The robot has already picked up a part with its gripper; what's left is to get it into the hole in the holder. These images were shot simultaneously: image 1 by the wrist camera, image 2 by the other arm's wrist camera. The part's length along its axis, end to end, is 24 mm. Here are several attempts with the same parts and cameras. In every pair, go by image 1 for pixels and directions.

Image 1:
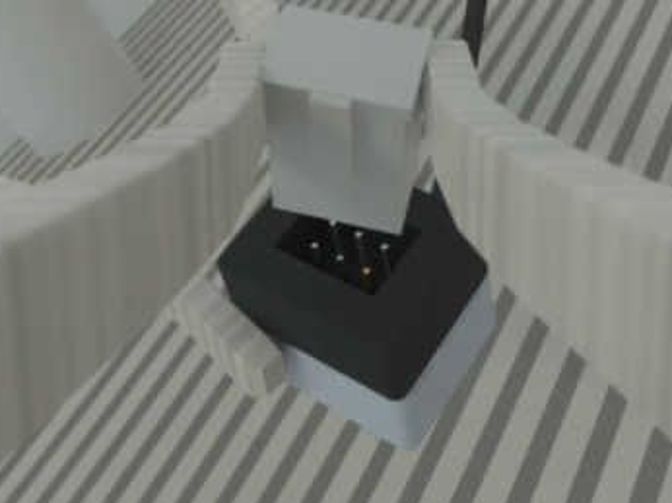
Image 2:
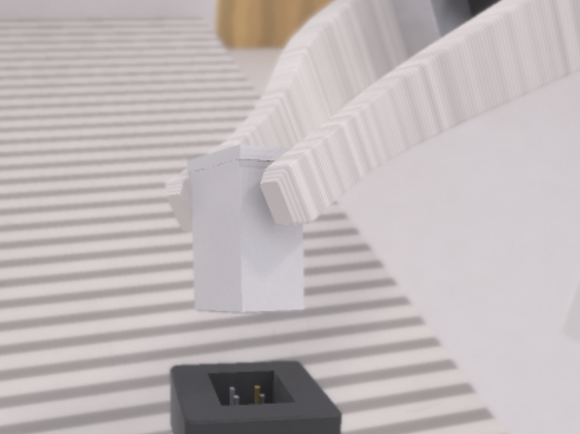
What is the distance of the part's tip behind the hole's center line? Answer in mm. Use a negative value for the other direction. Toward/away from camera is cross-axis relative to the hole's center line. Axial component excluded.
-1.8
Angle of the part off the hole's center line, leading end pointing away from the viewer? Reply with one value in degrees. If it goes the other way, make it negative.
8
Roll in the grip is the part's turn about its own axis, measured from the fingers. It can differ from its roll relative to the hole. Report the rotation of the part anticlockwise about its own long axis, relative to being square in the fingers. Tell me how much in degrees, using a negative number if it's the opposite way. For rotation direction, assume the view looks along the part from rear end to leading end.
-15

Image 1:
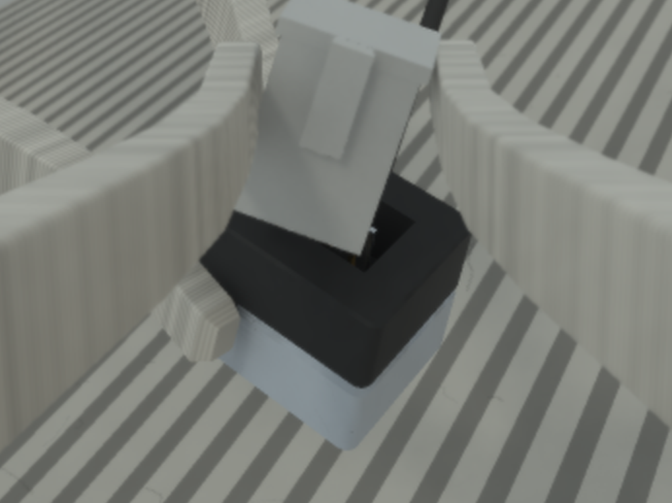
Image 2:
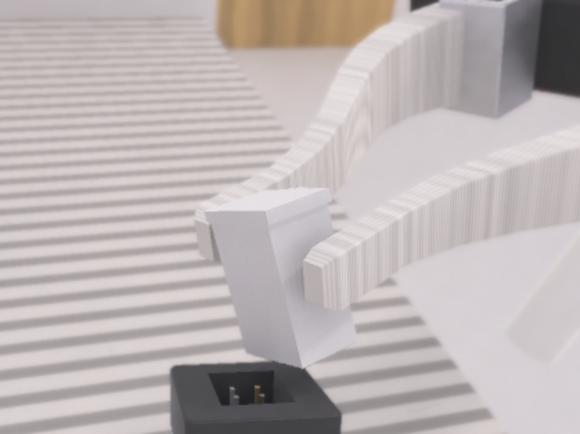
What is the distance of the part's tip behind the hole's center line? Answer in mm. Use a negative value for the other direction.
-6.9
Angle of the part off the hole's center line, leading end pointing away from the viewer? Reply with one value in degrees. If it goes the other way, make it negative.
-14
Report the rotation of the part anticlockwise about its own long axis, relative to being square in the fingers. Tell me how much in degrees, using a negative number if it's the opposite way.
-9

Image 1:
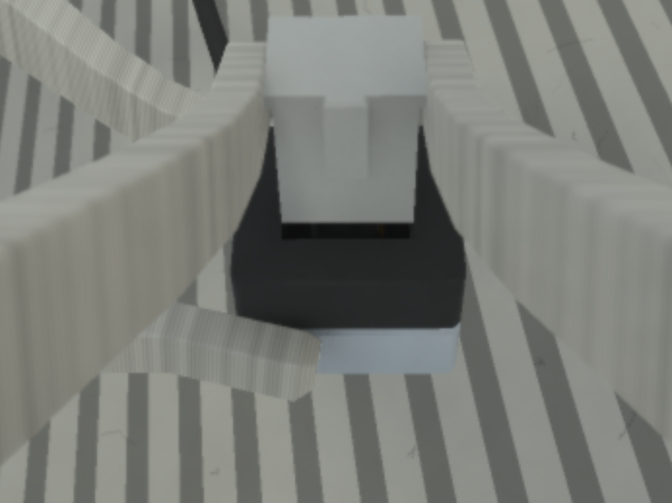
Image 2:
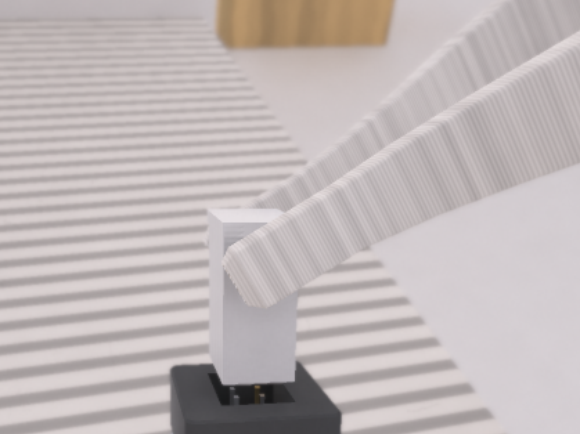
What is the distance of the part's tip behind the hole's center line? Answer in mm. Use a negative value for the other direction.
0.0
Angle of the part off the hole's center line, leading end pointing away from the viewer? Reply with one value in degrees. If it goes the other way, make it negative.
0
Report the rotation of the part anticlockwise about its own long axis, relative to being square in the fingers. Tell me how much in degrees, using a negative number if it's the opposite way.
0

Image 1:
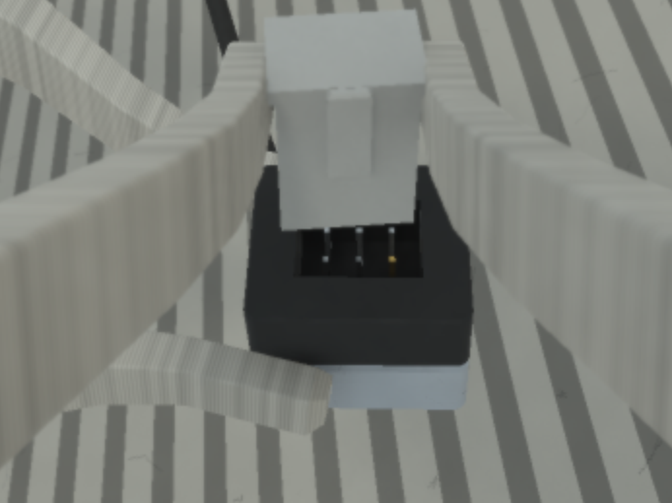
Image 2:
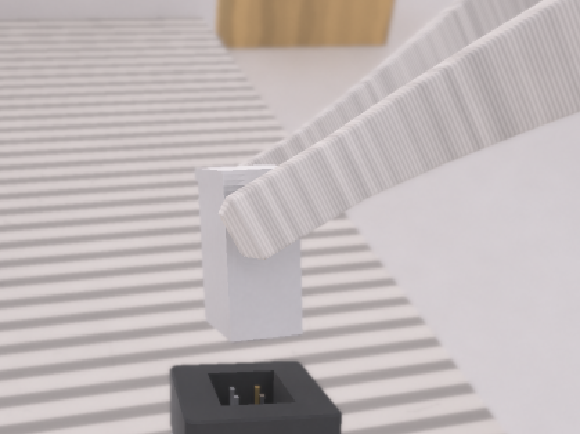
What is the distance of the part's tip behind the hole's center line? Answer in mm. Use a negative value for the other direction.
0.1
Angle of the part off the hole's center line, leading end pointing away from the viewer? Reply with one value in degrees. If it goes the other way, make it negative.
-3
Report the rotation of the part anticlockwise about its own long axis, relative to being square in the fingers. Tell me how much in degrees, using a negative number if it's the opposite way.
5

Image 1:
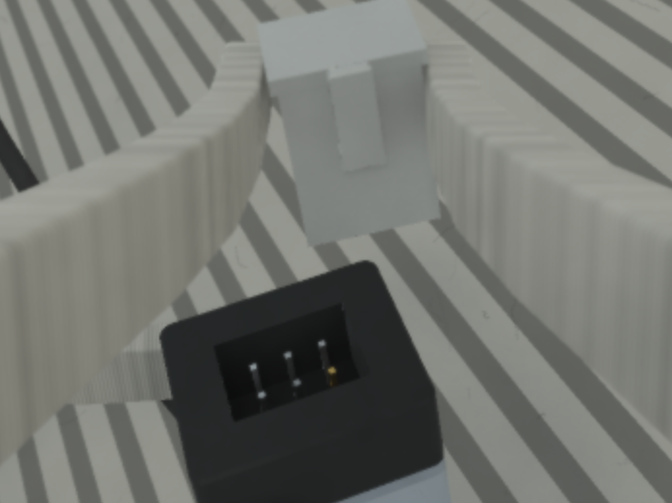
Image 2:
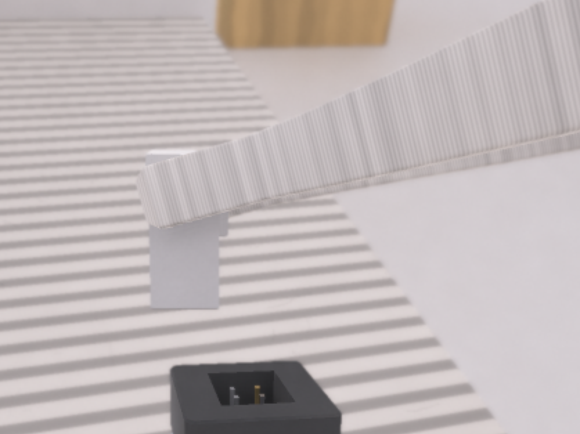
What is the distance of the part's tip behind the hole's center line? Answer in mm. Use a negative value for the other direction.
10.4
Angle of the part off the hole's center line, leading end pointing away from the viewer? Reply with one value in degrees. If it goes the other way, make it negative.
0
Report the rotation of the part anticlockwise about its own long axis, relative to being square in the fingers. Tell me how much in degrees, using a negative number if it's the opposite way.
10
